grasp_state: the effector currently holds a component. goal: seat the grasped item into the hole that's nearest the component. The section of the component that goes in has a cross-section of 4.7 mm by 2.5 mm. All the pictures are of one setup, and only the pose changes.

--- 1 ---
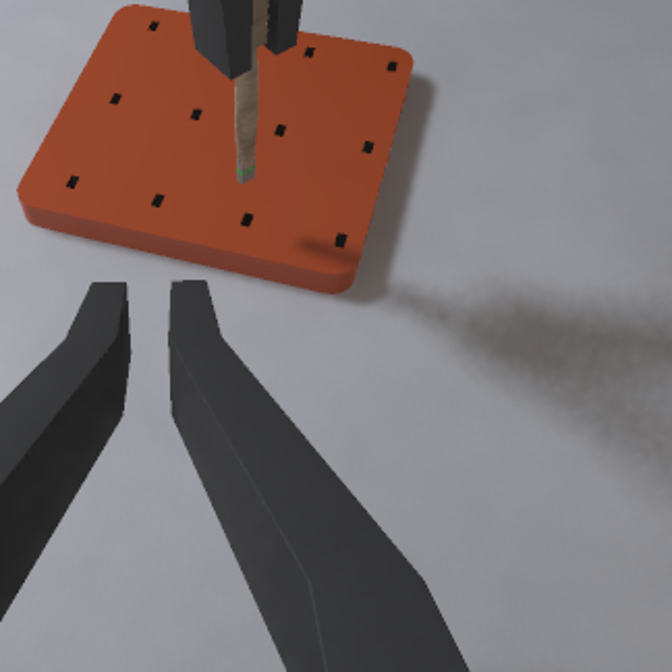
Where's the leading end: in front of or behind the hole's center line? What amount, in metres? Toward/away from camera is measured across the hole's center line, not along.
in front, 0.002 m
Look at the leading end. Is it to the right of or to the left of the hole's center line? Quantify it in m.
left, 0.001 m
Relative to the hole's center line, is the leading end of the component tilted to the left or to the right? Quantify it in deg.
0°
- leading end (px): [245, 179]

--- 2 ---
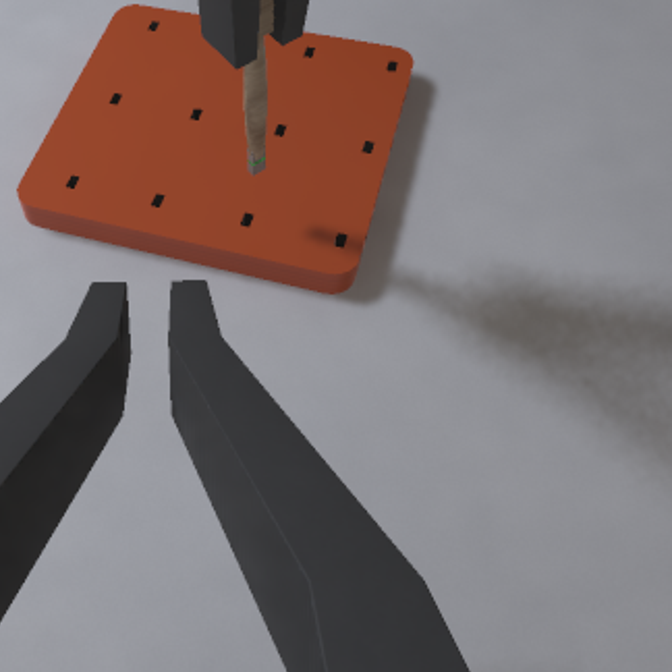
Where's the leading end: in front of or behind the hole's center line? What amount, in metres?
behind, 0.002 m
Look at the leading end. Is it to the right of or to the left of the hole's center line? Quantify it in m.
right, 0.003 m
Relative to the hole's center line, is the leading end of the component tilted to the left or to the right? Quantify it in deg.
right, 2°
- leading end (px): [257, 170]

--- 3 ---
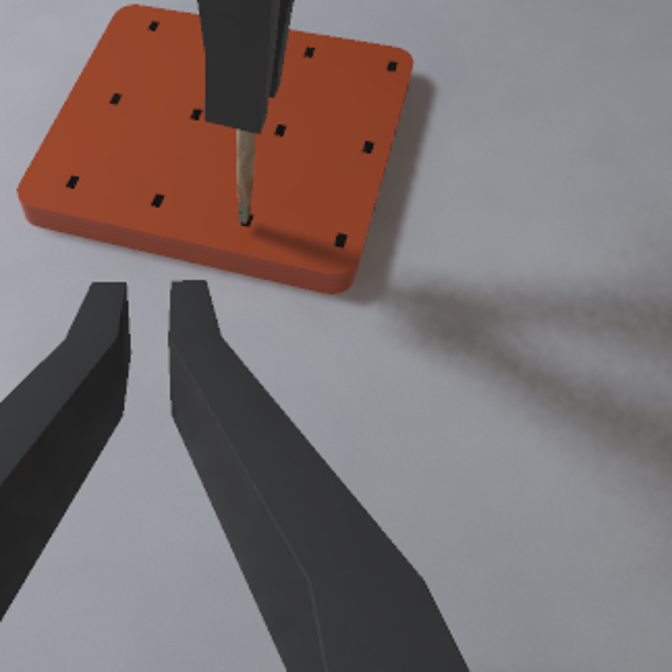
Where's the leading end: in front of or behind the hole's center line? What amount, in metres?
in front, 0.003 m
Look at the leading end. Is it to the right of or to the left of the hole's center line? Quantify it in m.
left, 0.001 m
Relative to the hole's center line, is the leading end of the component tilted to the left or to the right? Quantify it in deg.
0°
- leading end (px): [244, 217]

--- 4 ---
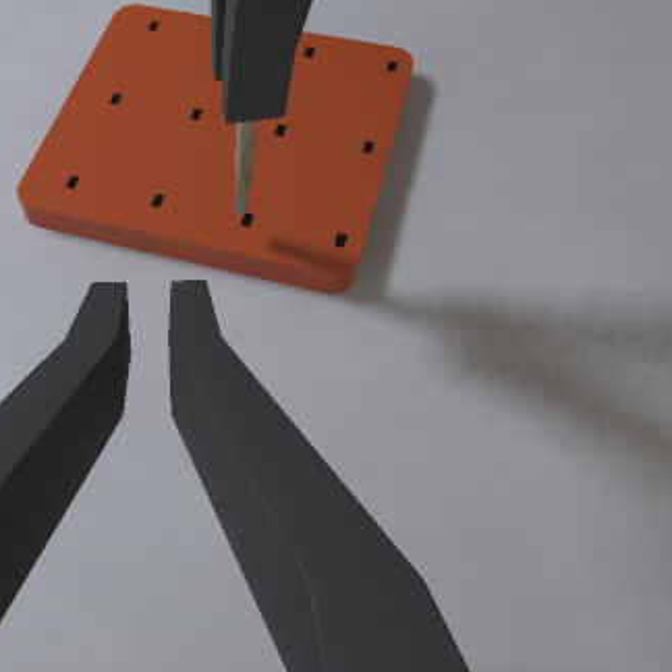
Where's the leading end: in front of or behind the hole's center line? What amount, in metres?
in front, 0.006 m
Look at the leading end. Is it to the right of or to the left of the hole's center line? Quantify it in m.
left, 0.002 m
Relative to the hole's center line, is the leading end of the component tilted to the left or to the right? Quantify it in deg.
left, 2°
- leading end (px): [241, 209]

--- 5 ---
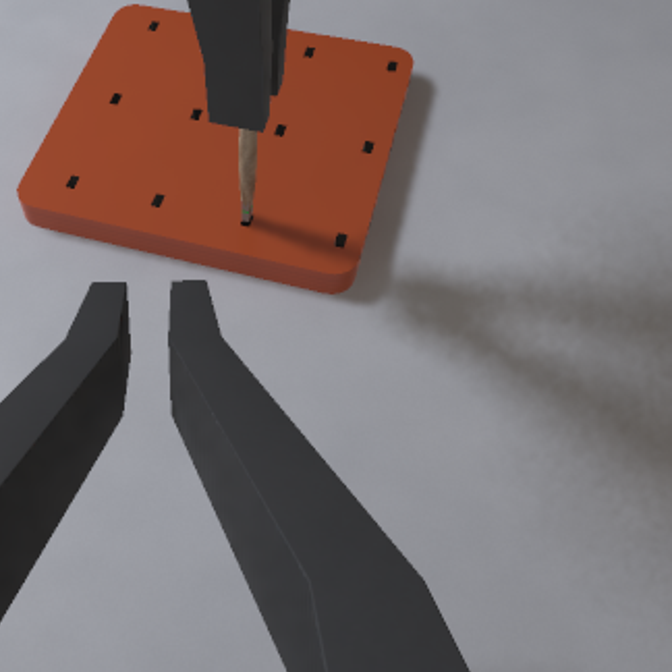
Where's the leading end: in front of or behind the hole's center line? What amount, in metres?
0.000 m
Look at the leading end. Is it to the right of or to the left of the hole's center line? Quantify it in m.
0.000 m
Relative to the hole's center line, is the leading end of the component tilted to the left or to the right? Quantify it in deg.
0°
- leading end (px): [247, 215]

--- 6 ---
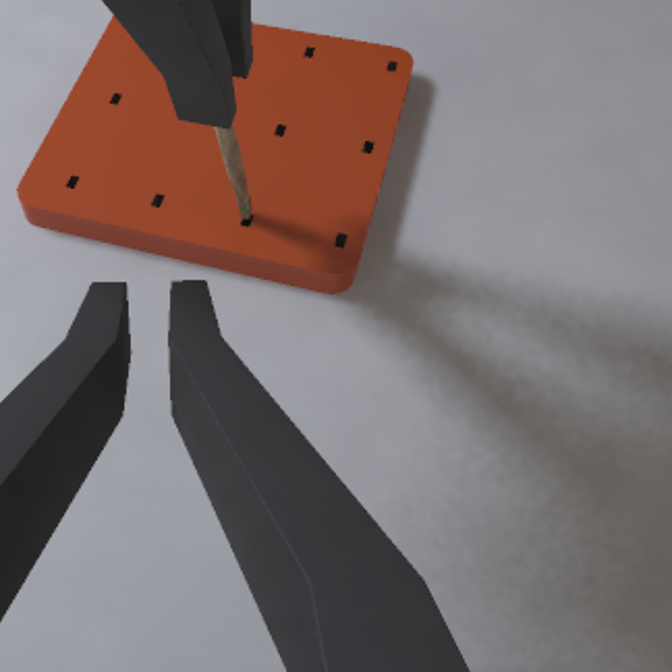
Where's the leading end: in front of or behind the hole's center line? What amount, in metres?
behind, 0.001 m
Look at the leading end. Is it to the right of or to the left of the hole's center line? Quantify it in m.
0.000 m
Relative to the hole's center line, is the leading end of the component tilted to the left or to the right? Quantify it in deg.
right, 11°
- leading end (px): [247, 213]

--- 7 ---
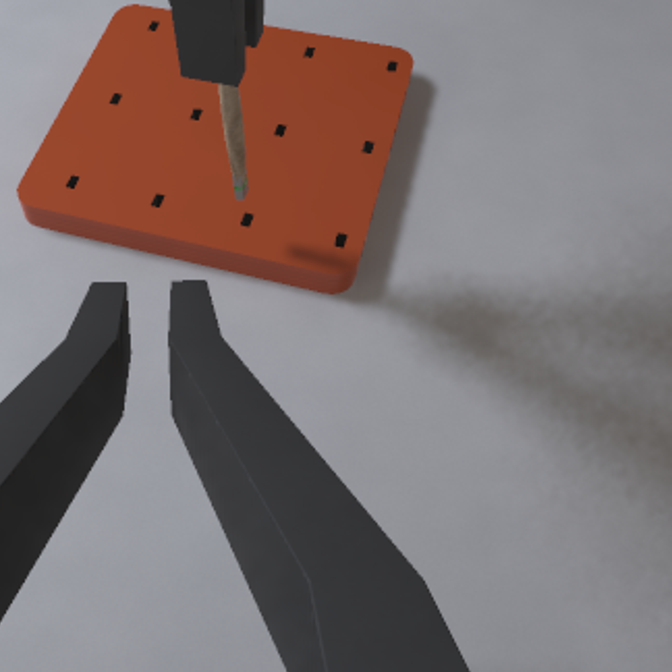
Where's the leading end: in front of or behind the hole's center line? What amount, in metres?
in front, 0.006 m
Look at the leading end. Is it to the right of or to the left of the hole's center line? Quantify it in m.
left, 0.002 m
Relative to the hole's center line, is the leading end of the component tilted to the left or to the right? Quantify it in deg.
right, 6°
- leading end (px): [242, 194]

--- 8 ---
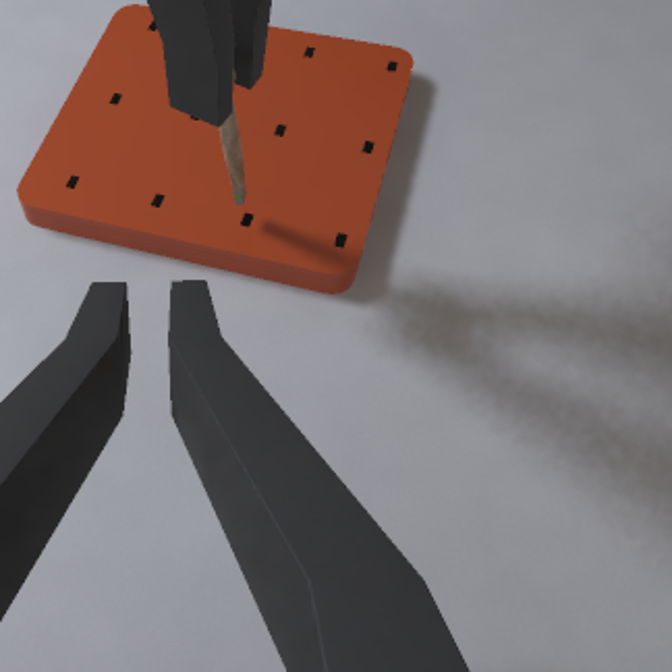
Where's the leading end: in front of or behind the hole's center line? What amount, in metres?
behind, 0.001 m
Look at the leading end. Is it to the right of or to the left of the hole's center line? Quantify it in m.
left, 0.002 m
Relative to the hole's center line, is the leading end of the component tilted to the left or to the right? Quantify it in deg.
right, 6°
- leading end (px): [241, 199]
